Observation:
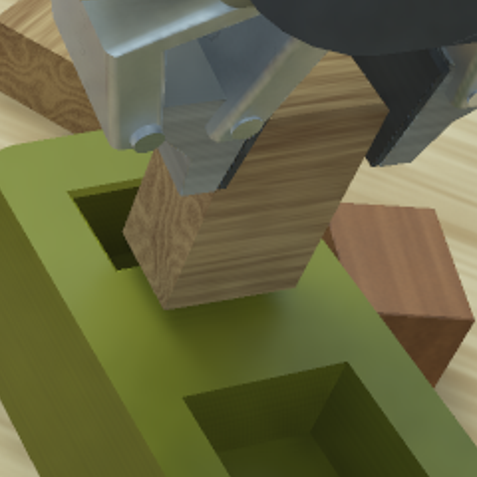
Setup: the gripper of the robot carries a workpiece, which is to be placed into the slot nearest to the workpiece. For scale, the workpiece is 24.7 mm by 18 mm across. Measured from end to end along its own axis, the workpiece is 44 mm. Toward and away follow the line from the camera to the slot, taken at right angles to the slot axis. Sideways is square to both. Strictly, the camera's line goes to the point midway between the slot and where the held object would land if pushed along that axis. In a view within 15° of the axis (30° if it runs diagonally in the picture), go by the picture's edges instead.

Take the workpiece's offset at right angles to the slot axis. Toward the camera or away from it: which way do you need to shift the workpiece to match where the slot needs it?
Away

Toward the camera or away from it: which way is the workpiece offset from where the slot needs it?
Toward

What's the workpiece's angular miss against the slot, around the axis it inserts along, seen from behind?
2 degrees clockwise

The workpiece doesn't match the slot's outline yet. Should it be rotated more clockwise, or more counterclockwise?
It should be rotated more counterclockwise.

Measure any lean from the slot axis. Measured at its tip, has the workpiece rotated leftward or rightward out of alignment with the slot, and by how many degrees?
Leftward, 2°

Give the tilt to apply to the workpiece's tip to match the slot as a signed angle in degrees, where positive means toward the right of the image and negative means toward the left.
+2°

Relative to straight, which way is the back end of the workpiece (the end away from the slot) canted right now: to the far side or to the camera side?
Camera side

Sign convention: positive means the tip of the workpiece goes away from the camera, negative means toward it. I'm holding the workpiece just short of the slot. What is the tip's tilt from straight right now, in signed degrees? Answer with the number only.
3

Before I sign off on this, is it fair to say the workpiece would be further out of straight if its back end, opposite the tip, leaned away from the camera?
No

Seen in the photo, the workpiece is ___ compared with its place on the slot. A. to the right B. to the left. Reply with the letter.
A

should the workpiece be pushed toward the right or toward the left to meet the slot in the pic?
toward the left

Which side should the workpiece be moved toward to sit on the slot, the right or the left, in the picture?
left
